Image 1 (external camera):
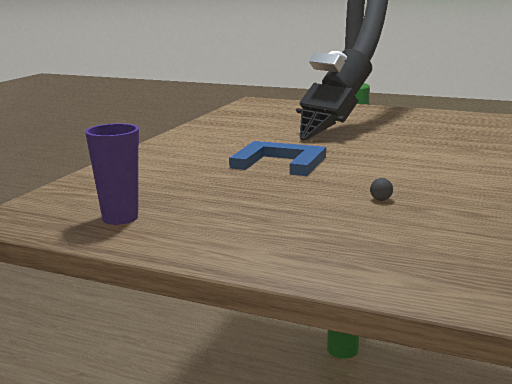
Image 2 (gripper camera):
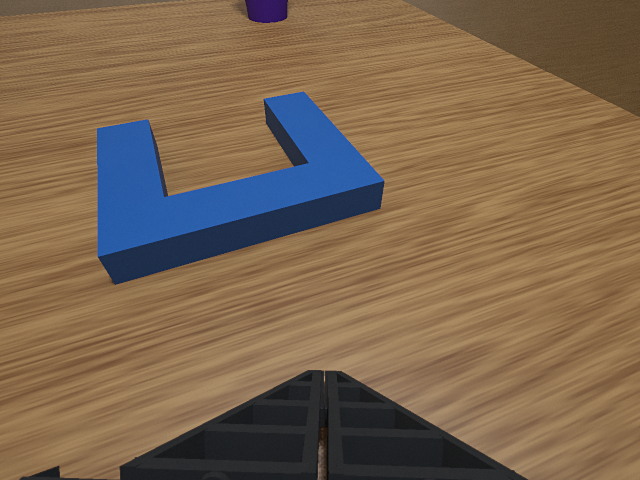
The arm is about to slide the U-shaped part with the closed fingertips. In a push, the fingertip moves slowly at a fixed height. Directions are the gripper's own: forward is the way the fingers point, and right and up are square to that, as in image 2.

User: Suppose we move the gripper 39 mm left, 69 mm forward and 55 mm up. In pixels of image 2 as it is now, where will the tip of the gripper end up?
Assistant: (248, 202)

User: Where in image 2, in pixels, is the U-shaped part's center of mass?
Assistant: (235, 176)

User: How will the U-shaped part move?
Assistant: It slides along with almost no turn.

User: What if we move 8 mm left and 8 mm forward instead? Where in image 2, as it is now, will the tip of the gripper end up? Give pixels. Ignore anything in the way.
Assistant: (301, 365)

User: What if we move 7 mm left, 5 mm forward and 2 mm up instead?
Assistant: (304, 365)

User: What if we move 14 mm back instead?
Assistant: (323, 403)

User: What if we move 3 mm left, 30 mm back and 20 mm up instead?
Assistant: (313, 360)
